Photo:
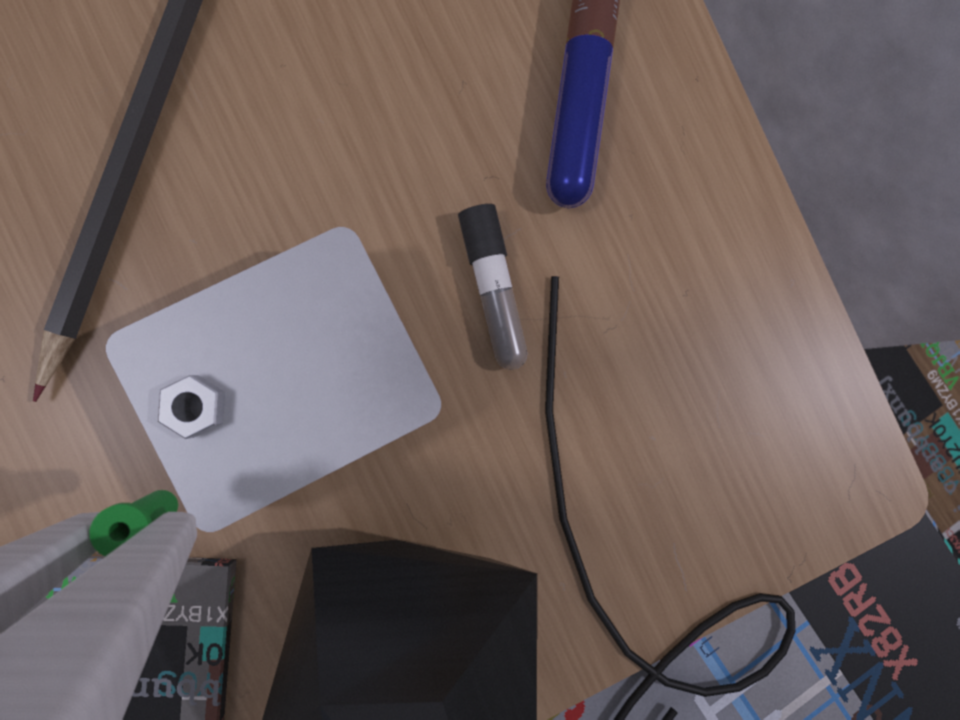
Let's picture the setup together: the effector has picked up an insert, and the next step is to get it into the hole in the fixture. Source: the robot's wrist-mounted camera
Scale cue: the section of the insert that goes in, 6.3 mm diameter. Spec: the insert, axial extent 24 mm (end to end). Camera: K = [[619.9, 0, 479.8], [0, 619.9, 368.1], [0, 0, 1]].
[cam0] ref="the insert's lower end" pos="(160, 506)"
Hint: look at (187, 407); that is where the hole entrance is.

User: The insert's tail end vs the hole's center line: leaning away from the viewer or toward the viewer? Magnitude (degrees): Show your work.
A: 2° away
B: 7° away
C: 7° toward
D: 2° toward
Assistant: If it were straight, the insert would be seen about 24° from end-on
It's seen about 17° from end-on
Its tail end leans 24 - 17 = 7° toward the viewer, so its tip points away from the viewer
=> C

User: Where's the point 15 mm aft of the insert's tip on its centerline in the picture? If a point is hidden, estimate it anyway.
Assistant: (136, 521)

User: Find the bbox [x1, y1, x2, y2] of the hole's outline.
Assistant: [171, 391, 203, 422]

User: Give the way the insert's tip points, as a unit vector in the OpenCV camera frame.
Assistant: [-0.22, 0.04, 0.97]

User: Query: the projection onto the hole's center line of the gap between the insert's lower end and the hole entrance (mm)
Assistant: 14.4

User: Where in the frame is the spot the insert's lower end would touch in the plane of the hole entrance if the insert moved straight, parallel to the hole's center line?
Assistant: (189, 493)
